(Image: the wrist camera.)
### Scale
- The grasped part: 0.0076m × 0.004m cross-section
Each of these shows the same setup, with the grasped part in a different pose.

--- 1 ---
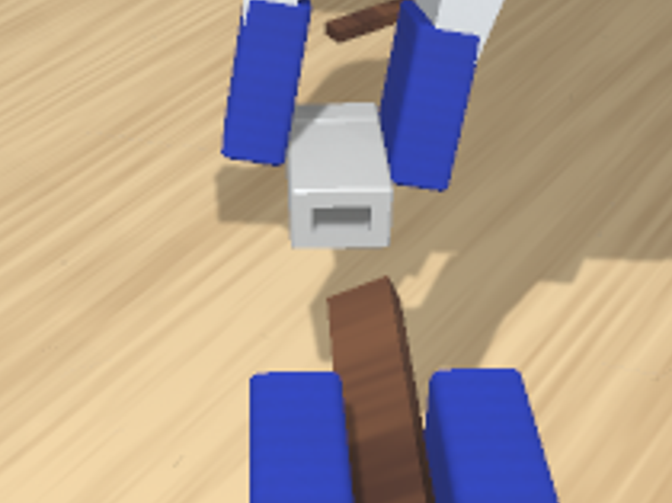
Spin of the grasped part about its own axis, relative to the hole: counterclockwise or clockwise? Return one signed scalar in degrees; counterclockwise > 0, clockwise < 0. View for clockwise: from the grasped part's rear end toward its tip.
+25
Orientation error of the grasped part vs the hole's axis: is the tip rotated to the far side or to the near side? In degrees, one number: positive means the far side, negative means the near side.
0
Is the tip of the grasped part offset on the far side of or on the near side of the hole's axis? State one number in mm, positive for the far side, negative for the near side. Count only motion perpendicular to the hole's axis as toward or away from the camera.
-2.0
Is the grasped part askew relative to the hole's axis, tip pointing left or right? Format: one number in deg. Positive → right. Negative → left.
0
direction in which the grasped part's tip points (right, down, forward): [-0.01, -0.55, 0.83]
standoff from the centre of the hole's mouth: 18.8 mm

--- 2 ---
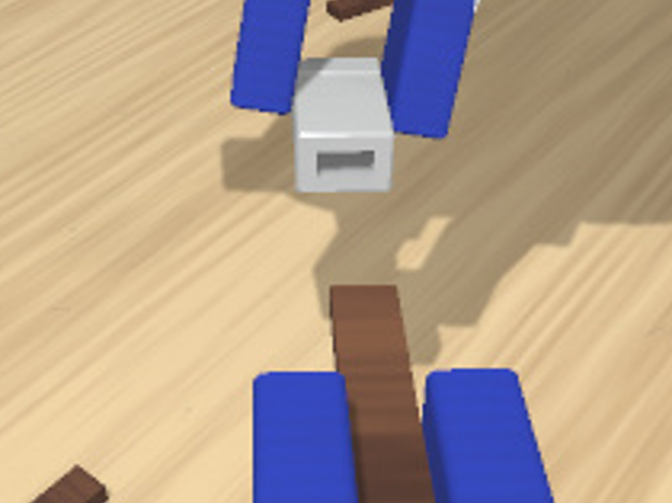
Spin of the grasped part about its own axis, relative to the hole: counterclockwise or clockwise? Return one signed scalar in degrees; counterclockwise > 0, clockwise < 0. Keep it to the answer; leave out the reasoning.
0
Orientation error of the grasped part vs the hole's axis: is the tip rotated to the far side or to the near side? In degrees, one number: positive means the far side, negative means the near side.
0
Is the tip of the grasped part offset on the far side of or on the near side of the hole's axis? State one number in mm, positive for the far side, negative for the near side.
0.0
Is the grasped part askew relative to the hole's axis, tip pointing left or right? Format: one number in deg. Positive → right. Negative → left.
0
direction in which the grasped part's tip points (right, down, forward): [-0.01, -0.55, 0.83]
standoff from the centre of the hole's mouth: 28.9 mm

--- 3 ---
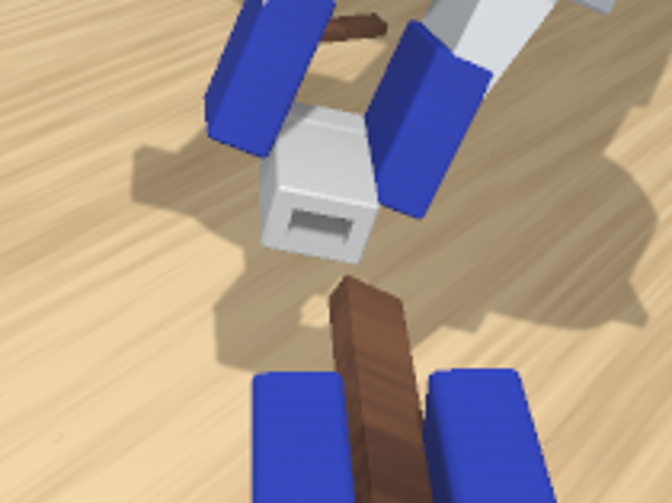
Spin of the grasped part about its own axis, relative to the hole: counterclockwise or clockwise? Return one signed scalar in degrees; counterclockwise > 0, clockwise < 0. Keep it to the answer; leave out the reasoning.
-16
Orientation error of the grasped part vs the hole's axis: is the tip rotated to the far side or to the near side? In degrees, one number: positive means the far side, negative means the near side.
0
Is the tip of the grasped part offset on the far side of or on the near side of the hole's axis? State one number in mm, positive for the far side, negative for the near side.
+0.9
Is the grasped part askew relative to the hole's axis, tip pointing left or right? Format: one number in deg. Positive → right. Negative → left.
0
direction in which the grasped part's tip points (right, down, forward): [-0.01, -0.55, 0.83]
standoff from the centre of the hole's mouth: 13.6 mm

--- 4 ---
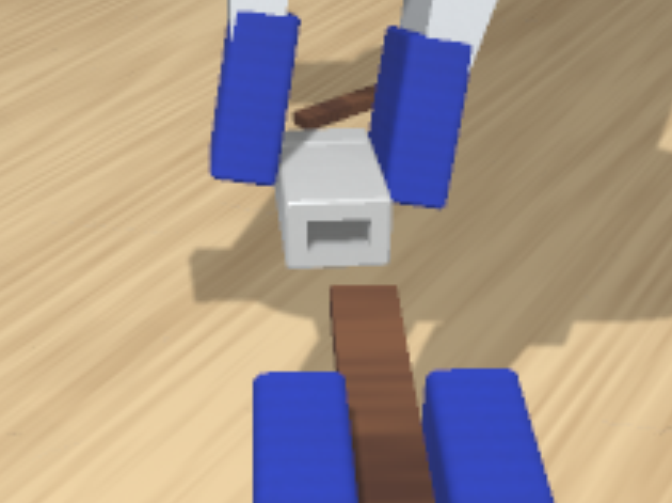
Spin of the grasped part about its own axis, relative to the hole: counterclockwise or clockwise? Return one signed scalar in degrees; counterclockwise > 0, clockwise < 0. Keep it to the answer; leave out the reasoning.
0
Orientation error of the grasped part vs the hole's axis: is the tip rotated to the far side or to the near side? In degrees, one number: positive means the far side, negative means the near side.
-7
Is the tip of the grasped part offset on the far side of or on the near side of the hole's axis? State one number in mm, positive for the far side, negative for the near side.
+2.0
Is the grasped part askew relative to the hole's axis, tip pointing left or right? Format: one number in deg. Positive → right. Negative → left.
+5
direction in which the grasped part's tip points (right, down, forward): [-0.01, -0.55, 0.83]
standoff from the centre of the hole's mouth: 12.4 mm

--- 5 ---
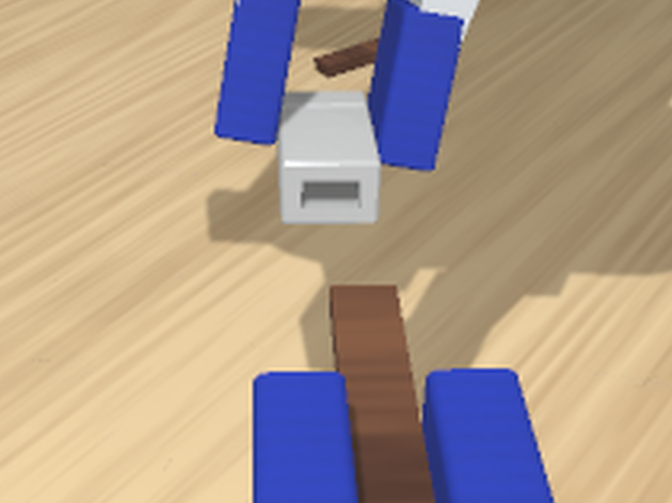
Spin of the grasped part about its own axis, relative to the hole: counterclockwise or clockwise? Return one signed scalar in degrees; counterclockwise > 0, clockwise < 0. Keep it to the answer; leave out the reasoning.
+1
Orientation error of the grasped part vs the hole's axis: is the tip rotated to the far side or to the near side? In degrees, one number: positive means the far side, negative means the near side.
-4
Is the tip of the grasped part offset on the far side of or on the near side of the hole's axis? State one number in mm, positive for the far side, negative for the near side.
+0.4
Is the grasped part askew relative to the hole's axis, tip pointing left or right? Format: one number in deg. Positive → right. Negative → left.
+1
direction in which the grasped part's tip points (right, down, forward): [-0.01, -0.55, 0.83]
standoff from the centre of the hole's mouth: 24.0 mm

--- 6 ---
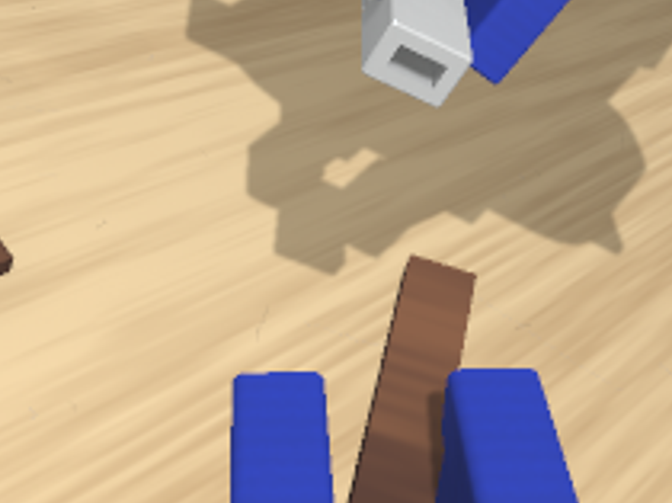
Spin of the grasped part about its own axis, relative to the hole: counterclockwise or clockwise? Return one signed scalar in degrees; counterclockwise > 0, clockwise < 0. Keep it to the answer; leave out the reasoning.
+16
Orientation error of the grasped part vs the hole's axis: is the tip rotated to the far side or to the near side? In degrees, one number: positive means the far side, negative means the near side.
-7
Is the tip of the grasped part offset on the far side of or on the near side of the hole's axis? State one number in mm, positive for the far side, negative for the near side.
+0.8
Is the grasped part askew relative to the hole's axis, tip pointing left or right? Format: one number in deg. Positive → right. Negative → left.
+12
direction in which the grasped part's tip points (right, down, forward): [0.26, -0.70, 0.66]
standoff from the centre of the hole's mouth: 43.4 mm

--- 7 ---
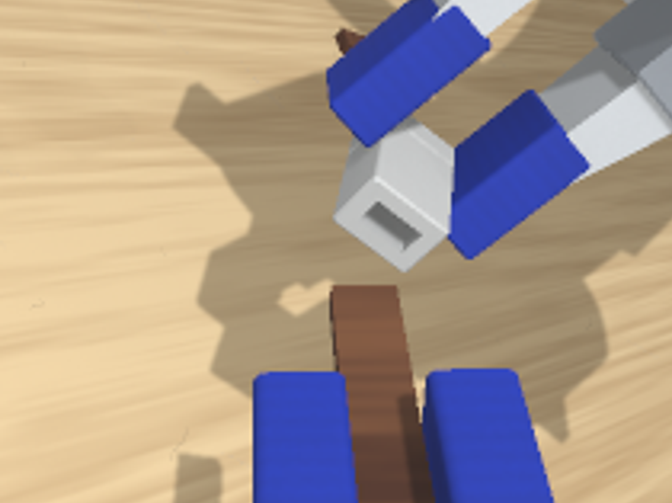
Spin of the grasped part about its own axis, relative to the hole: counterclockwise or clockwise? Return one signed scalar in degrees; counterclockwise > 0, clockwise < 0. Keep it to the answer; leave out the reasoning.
+37
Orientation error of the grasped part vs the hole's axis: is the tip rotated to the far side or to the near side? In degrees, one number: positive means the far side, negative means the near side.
-1
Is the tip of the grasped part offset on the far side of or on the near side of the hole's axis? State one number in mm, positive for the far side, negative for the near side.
-5.3
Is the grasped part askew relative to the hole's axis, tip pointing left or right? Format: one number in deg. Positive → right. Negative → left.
-11
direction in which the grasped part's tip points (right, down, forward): [-0.01, -0.55, 0.83]
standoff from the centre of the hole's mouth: 23.5 mm

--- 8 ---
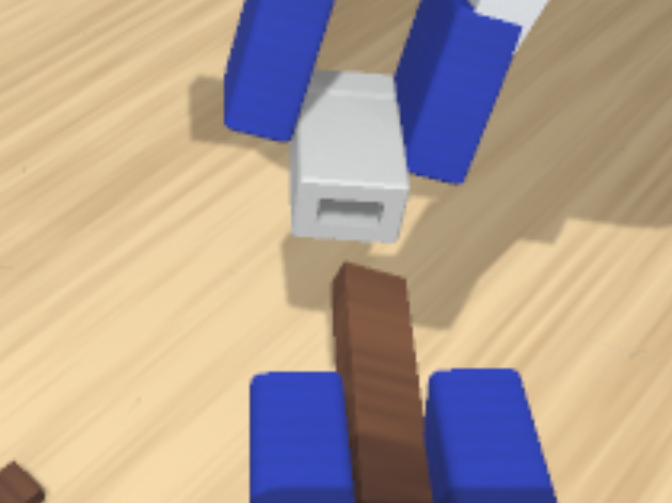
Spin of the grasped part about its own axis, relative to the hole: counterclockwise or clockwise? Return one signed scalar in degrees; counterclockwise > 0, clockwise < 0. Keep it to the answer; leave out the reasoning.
-16
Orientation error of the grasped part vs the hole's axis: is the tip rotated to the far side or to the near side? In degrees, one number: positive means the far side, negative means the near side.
0
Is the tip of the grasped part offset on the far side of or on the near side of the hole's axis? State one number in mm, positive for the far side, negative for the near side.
+1.4
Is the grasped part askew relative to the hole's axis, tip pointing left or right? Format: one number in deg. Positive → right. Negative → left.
0
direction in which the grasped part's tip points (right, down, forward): [0.00, -0.66, 0.75]
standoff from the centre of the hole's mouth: 10.0 mm
